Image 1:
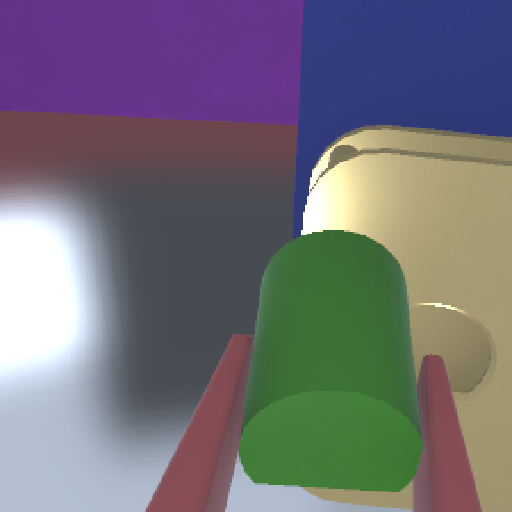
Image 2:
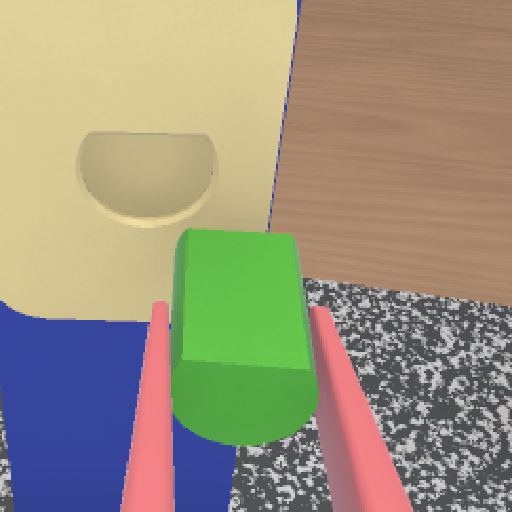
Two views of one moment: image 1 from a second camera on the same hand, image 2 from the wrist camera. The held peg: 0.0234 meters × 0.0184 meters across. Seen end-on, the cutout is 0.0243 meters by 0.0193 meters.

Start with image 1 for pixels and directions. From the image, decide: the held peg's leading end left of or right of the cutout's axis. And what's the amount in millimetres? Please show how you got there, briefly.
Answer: Leading end at [333, 293], cutout at [423, 362]
Gap along the axis ≈ 4.8 mm
Pushed straight in, it lands at [335, 276]
Its miss has a component of 89.2 px left
Scale that way ≈ 5.75 px/mm
Offset = 89.2 / 5.75 = 15.5 mm
Answer: 15.5 mm left

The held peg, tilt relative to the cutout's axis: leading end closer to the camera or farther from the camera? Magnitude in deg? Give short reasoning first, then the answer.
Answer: If it were straight, the held peg would be seen about 34° from end-on
It's seen about 37° from end-on
Its rear end leans 37 - 34 = 3° farther from the camera, so its leading end points closer to the camera
Answer: 3° closer

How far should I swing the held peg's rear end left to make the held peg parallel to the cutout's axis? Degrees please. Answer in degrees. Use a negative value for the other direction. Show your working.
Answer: Leading end at [333, 293]
30 mm back along its center line: [331, 430]
If it were straight, that would be at [319, 423]
The difference has a component of 11.0 px right
At about 7.62 px/mm, that's 11.0 / 7.62 = 1.4 mm
Its rear end leans asin(1.4 / 30) = 3° that way, so its leading end points left
Answer: 3

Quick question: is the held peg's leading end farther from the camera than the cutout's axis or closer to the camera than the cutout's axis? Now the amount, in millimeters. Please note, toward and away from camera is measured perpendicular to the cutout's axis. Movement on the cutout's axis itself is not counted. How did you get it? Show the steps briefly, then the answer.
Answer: Image 1: leading end at [333, 293], cutout at [423, 362]
Image 2: leading end at [236, 259], cutout at [146, 170]
Let g be the gap along the axis, d the offset away from image 1's camera, and s the offset to the right in image 1
s ≈ -15.5 mm
In image 1 it looks -12.0 mm out along the axis: 0.64 g + 0.76 d + 0.07 s = -12.0
In image 2 it looks 16.5 mm out along the axis: 0.56 g - 0.82 d + 0.08 s = 16.5
Solving: g = 4.8 mm, d = -18.4 mm
Answer: 18.4 mm closer

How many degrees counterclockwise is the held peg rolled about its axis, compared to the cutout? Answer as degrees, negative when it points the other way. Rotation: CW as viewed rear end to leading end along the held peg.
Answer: 0
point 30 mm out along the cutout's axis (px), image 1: [429, 490]
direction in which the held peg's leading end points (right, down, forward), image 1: [0.02, -0.71, 0.71]
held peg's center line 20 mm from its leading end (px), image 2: [239, 332]
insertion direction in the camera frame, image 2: [0.05, -0.59, 0.81]
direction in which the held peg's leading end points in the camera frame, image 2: [0.10, -0.56, 0.83]
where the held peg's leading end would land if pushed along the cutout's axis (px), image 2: [234, 243]

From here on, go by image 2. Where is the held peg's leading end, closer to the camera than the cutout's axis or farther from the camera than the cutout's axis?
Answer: farther

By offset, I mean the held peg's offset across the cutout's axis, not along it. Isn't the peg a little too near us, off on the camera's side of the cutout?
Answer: No
